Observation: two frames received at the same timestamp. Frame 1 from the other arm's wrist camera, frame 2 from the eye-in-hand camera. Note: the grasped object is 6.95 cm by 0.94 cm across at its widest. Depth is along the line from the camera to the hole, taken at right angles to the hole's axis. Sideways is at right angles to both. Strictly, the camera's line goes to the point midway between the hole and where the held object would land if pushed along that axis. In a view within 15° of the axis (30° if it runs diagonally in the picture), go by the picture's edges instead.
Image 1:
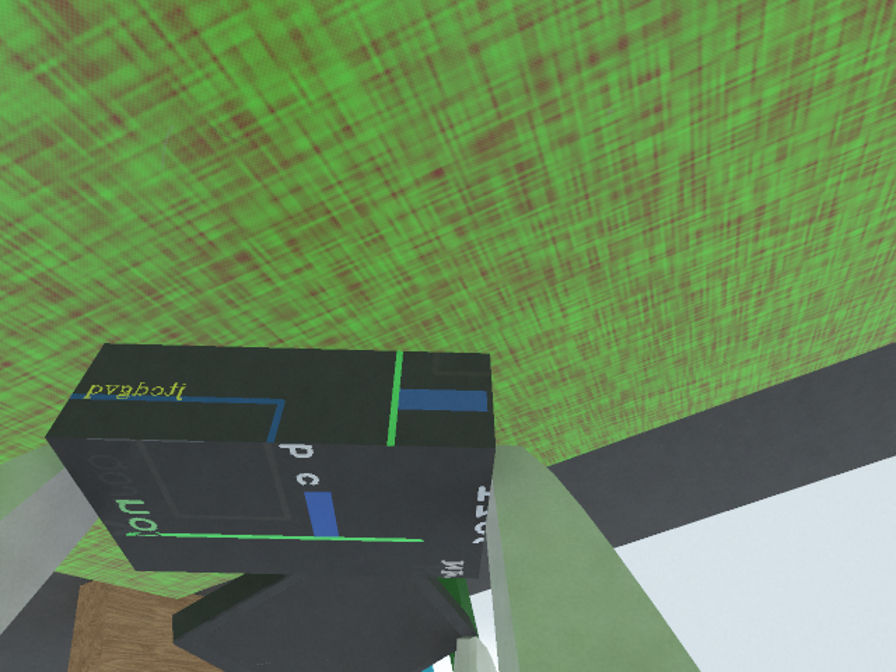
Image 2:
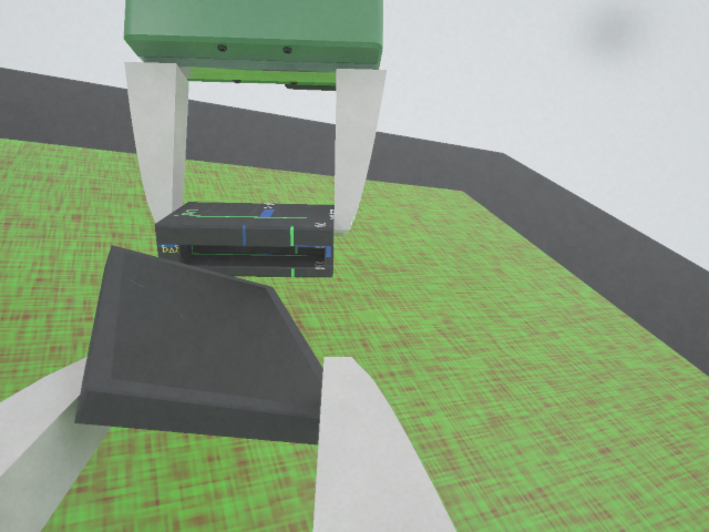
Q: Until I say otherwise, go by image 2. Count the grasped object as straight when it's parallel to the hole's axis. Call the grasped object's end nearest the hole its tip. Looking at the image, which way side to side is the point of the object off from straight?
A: Left
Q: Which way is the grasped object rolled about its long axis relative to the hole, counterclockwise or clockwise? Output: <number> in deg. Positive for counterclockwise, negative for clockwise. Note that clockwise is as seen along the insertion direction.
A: -22.8
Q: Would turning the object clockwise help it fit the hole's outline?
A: No.
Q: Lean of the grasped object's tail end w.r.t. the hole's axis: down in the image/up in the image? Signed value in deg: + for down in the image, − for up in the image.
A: 2.7
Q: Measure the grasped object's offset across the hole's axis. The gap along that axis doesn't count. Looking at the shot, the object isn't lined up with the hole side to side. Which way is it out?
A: Left
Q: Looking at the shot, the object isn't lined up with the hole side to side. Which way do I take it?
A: Right
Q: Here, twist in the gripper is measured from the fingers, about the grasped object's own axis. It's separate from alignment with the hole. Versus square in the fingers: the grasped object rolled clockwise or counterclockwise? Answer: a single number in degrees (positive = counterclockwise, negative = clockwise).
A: -23.2
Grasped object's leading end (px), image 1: (274, 569)
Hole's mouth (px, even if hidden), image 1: (331, 522)
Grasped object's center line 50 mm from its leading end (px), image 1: (347, 627)
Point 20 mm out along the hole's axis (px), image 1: (338, 558)
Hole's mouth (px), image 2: (252, 257)
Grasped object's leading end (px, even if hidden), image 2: (195, 276)
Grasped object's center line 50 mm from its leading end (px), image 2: (209, 330)
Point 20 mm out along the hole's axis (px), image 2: (245, 270)
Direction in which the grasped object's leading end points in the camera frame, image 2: [-0.38, -0.35, 0.86]
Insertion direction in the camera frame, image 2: [-0.03, -0.33, 0.94]
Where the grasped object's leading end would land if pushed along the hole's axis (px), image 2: (211, 256)
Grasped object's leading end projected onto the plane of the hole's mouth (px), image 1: (257, 519)
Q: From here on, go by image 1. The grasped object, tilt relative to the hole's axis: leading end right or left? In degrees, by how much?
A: Left, 19.9°
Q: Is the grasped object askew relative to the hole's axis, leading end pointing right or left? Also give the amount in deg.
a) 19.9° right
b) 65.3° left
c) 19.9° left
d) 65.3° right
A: c
